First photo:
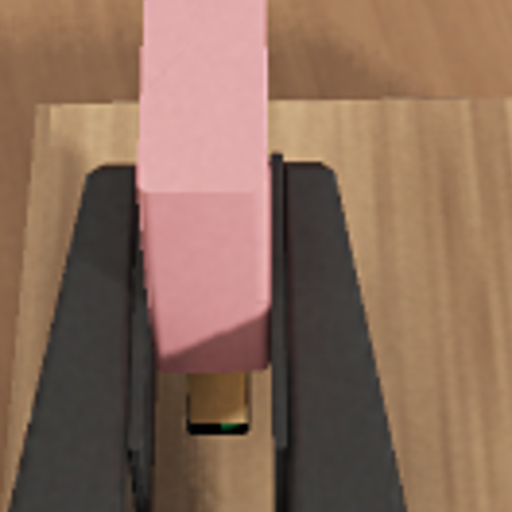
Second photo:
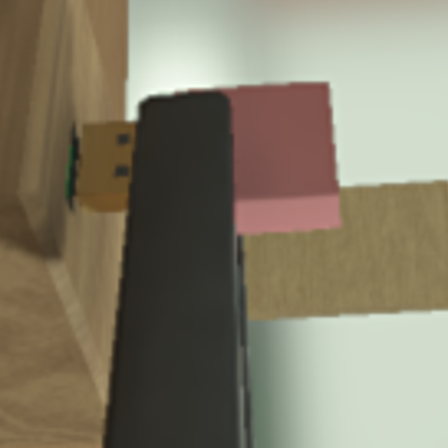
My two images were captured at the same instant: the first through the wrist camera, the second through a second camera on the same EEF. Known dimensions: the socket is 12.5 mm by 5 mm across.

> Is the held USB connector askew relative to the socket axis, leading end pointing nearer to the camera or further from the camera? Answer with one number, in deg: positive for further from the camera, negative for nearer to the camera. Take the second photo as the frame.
0
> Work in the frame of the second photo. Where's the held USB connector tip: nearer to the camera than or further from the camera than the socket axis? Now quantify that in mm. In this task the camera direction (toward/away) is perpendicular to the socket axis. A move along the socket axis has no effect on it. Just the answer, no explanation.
0.0 mm
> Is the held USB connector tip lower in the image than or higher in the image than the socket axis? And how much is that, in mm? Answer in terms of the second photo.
0.1 mm lower
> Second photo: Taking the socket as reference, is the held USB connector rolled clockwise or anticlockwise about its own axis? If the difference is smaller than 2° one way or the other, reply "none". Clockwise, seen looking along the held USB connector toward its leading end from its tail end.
none
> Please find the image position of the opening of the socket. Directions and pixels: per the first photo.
(218, 369)
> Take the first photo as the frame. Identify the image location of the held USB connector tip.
(218, 361)
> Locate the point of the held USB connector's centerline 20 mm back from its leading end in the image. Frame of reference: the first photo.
(210, 205)
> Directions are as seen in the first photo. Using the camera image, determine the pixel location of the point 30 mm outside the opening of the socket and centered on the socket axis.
(205, 122)
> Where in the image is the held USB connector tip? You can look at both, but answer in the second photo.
(82, 168)
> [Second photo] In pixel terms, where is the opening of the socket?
(72, 167)
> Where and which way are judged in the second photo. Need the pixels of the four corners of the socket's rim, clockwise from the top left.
(72, 119), (79, 142), (72, 217), (65, 195)
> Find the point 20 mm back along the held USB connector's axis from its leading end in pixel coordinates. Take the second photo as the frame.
(234, 158)
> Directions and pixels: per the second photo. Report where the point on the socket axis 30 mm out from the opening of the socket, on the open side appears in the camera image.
(301, 153)
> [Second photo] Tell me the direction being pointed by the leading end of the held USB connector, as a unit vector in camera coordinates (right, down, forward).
[-0.99, 0.06, 0.08]
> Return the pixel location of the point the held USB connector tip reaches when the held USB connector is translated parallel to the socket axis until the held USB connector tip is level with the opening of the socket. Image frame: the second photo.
(72, 168)
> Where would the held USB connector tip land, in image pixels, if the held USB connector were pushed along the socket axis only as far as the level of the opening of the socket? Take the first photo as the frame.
(219, 370)
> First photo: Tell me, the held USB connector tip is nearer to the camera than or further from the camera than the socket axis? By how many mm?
0.1 mm nearer
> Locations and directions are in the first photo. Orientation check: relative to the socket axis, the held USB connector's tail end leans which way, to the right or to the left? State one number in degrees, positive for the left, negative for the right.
0
